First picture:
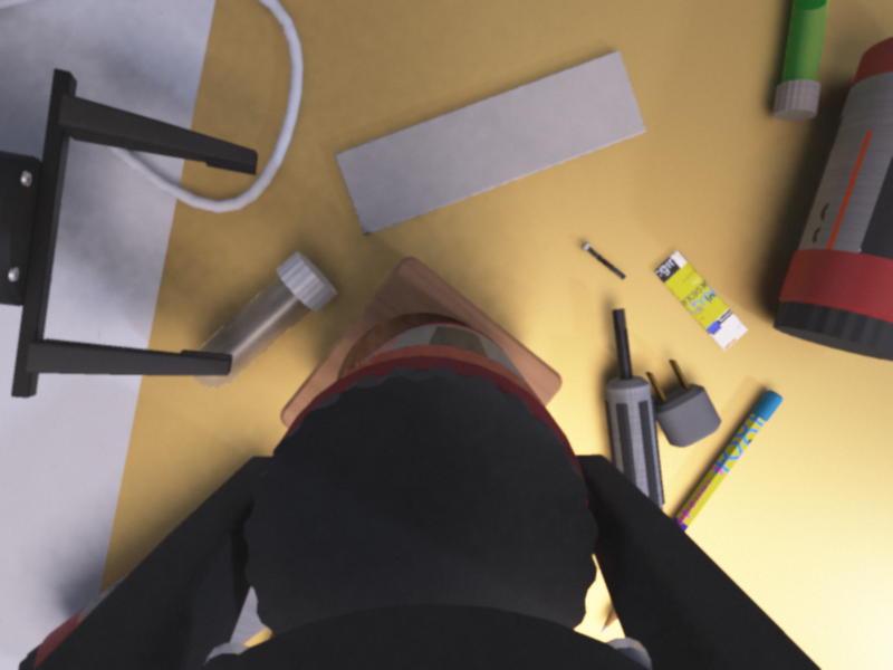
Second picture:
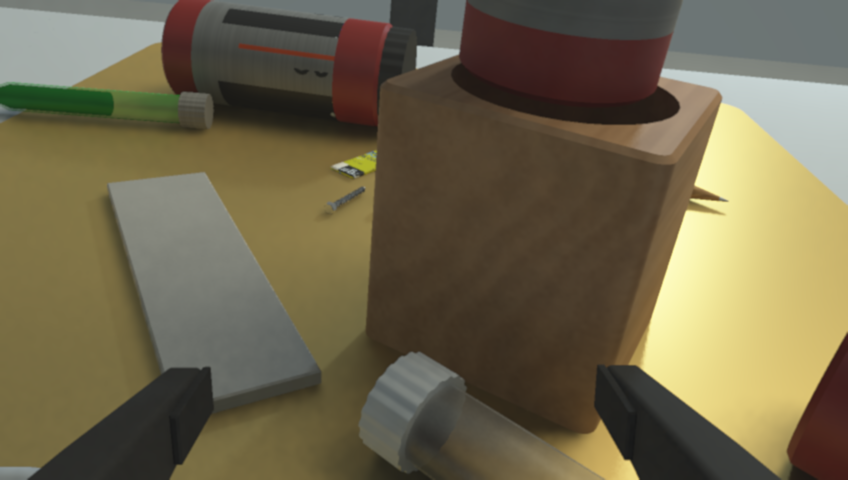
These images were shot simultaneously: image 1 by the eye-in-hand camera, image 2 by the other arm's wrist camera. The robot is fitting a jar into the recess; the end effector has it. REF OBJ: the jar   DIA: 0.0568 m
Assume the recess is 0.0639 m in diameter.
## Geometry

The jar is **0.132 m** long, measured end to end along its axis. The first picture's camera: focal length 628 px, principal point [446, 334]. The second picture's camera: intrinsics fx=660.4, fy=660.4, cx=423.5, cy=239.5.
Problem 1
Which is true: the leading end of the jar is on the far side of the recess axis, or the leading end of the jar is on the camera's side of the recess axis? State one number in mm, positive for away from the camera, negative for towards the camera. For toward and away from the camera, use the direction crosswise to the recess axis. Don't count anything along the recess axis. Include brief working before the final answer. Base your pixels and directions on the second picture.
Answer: Leading end at [555, 73], recess at [563, 85]
Gap along the axis ≈ 1.4 mm
Pushed straight in, it lands at [554, 78]
Its miss has a component of 5.8 px away from the camera
Scale that way ≈ 0.9 px/mm
Offset = 5.8 / 0.9 = 6.4 mm
So: 6.4
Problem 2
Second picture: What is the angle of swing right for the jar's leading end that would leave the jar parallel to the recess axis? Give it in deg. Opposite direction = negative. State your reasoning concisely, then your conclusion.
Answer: Leading end at [555, 73]
10 mm back along its center line: [562, 39]
If it were straight, that would be at [561, 38]
The difference has a component of 0.7 px right
At about 3.59 px/mm, that's 0.7 / 3.59 = 0.2 mm
Its rear end leans asin(0.2 / 10) = 1° that way, so its leading end points left
So: 1
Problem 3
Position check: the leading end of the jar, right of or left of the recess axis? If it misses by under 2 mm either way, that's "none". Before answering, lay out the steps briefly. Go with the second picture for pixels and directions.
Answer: Leading end at [555, 73], recess at [563, 85]
Gap along the axis ≈ 1.4 mm
Pushed straight in, it lands at [554, 78]
Its miss has a component of 10.4 px left
Scale that way ≈ 3.54 px/mm
Offset = 10.4 / 3.54 = 2.9 mm
So: left
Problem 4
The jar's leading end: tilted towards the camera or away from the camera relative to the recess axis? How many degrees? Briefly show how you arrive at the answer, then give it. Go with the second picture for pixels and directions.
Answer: Leading end at [555, 73]
10 mm back along its center line: [562, 39]
If it were straight, that would be at [561, 38]
The difference has a component of 0.3 px towards the camera
At about 0.72 px/mm, that's 0.3 / 0.72 = 0.4 mm
Its rear end leans asin(0.4 / 10) = 2° that way, so its leading end points away from the camera
So: 2 degrees away
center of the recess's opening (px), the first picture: [422, 400]
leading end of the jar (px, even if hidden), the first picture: [441, 399]
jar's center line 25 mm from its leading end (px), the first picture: [439, 413]
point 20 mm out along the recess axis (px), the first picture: [421, 410]
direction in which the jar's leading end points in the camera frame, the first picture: [0.02, -0.07, 1.00]
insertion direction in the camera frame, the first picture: [-0.03, -0.07, 1.00]
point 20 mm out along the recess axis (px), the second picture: [578, 12]
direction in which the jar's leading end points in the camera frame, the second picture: [-0.10, 0.84, 0.53]
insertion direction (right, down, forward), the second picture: [-0.09, 0.87, 0.49]
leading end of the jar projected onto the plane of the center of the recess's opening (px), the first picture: [441, 399]
